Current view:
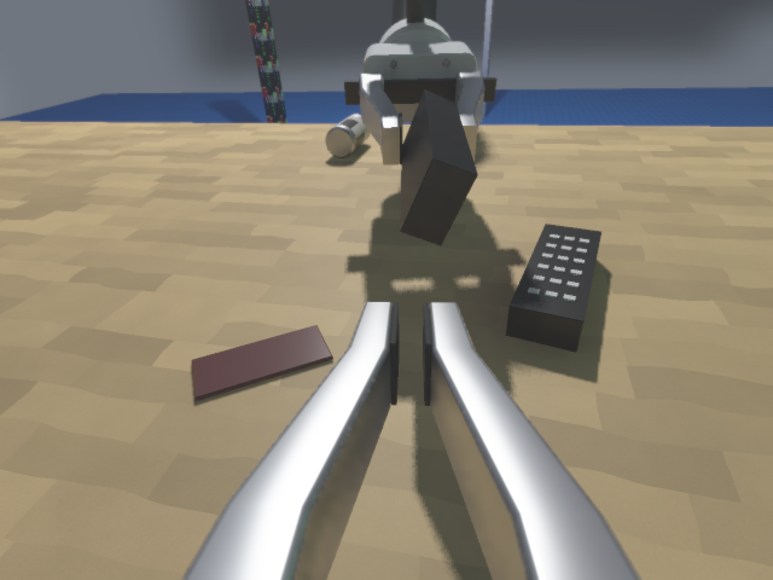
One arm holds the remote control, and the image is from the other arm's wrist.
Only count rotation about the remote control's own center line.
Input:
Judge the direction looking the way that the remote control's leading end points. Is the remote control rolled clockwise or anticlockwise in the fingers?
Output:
Anticlockwise
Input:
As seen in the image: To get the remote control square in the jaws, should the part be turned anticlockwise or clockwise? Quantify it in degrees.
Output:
22° anticlockwise
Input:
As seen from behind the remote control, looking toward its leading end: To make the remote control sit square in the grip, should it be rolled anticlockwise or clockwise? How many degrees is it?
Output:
22° clockwise
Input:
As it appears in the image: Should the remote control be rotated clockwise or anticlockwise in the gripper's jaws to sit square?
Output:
Anticlockwise
